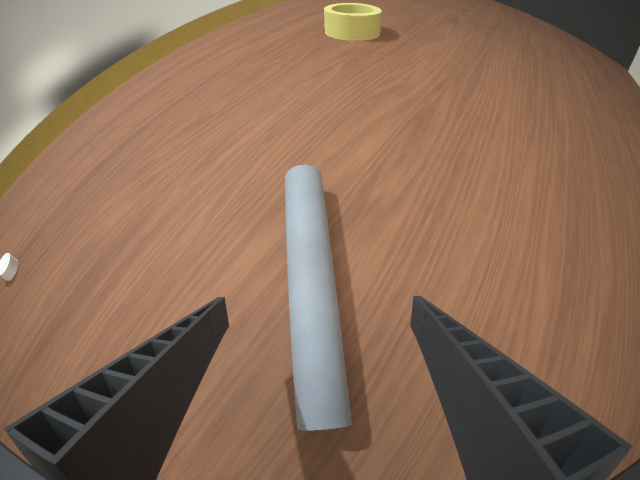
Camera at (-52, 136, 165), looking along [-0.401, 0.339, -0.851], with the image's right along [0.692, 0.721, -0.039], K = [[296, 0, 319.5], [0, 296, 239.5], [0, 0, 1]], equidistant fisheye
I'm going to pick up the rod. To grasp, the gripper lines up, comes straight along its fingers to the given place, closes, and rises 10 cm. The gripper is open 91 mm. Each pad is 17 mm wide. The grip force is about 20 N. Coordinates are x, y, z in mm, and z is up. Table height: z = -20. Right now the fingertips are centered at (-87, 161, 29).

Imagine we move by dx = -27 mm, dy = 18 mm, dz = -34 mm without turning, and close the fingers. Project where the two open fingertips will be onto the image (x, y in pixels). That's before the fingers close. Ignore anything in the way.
(242, 281) and (384, 280)

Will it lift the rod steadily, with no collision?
Yes.

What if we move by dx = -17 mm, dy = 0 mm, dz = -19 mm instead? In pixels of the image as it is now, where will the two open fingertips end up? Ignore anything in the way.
(220, 301) and (380, 301)

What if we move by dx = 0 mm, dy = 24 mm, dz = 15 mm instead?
(256, 269) and (447, 266)

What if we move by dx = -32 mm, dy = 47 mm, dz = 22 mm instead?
(251, 194) and (426, 191)

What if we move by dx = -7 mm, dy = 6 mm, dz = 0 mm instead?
(228, 296) and (408, 295)
